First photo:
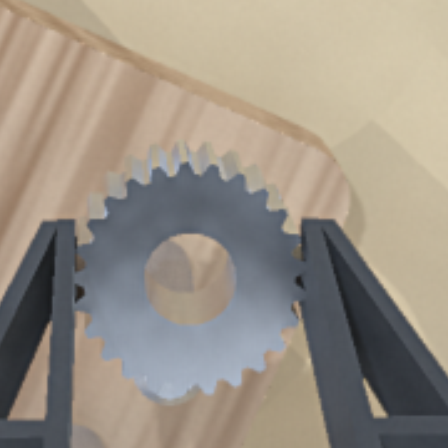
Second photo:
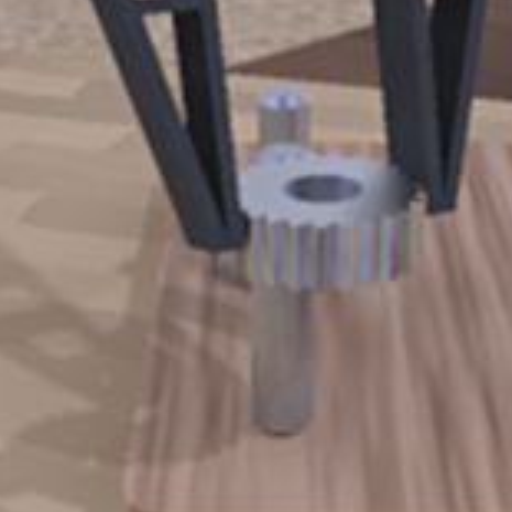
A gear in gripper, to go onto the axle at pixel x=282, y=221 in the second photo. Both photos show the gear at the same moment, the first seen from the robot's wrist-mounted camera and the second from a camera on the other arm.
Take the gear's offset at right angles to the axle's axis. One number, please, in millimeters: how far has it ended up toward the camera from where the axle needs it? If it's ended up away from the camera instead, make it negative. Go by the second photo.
+14.1 mm
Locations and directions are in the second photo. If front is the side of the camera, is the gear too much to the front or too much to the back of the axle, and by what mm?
Too much to the front, 14.1 mm.
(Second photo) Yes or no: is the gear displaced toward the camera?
Yes
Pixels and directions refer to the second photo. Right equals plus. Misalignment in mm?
4.9 mm
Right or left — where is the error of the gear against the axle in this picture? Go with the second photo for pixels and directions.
Right
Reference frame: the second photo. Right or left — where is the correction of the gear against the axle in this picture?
Left
